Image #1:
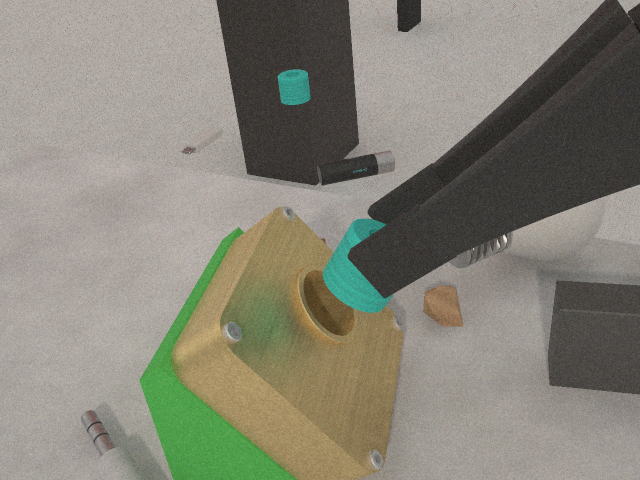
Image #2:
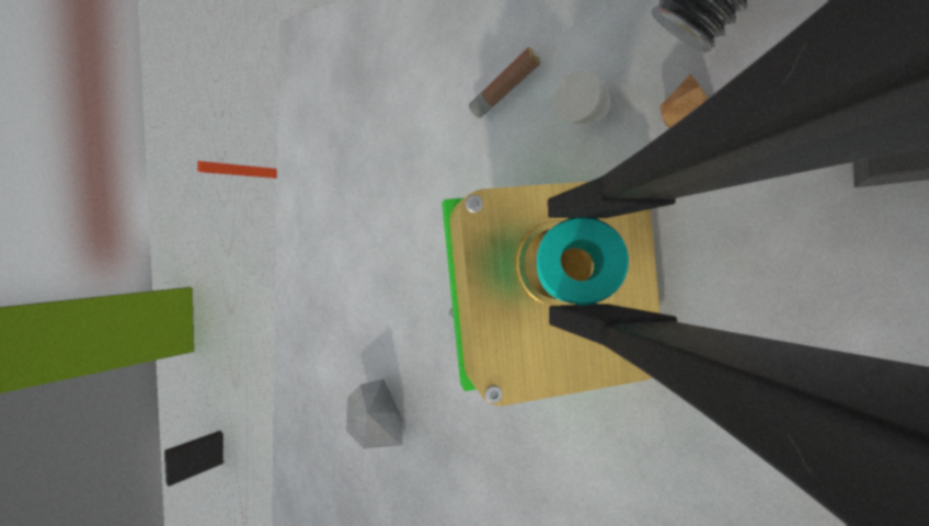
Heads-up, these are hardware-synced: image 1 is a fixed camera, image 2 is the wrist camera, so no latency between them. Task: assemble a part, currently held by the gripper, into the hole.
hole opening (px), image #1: [329, 302]
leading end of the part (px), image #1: [354, 287]
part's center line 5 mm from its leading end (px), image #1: [361, 277]
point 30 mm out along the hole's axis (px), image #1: [390, 264]
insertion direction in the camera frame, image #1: [-0.71, 0.49, 0.51]
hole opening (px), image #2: [558, 263]
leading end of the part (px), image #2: [574, 266]
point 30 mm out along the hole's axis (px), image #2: [601, 263]
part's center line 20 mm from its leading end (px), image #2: [581, 260]
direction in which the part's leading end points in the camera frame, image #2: [0.18, 0.08, 0.98]
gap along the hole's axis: 13.2 mm
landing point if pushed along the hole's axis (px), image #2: [558, 265]
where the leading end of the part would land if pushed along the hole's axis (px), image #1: [328, 303]
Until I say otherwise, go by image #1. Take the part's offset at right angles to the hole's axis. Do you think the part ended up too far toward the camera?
Yes
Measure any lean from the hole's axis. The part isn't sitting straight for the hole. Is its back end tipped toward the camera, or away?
Toward
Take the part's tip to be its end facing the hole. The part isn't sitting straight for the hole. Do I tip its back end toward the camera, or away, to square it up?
Away
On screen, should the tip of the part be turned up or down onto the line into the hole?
up
